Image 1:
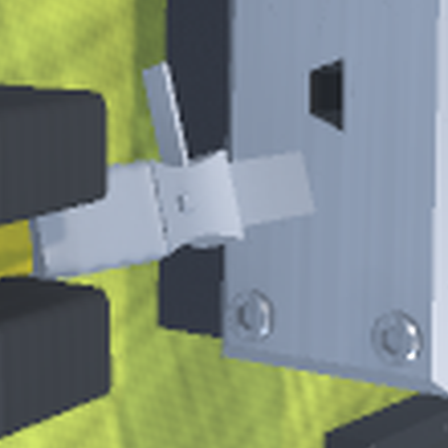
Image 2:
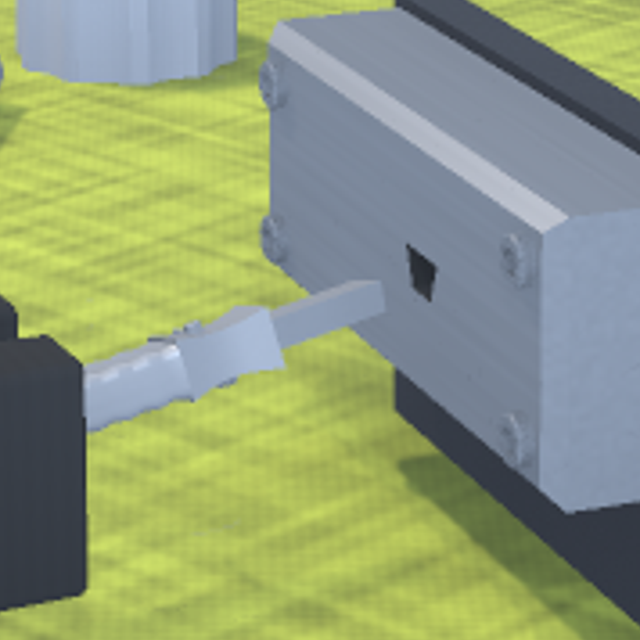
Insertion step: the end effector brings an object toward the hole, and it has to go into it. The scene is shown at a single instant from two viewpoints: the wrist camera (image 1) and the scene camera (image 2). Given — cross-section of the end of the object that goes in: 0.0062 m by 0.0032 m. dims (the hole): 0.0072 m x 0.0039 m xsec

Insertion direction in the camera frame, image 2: [0.93, -0.08, 0.36]
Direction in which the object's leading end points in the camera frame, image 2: [0.89, -0.27, 0.37]
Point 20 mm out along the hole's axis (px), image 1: (222, 99)
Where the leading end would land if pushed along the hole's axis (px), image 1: (340, 178)
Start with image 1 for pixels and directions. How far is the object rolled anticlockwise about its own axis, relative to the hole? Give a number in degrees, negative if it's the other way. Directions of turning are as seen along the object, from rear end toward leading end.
17
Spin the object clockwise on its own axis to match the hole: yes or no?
Yes
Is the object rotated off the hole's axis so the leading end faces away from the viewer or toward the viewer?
Toward
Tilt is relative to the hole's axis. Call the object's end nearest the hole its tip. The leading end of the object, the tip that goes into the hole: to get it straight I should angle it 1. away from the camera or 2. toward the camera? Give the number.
1
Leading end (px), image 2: (374, 295)
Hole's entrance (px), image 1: (326, 93)
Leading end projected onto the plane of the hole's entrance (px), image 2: (457, 283)
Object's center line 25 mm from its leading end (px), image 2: (137, 381)
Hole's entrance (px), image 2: (421, 274)
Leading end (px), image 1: (297, 184)
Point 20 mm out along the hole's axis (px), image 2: (231, 300)
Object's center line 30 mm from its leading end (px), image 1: (70, 224)
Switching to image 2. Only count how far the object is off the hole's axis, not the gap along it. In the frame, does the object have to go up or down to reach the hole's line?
It has to go up in the frame.
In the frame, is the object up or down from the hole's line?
It's down from the line in the frame.
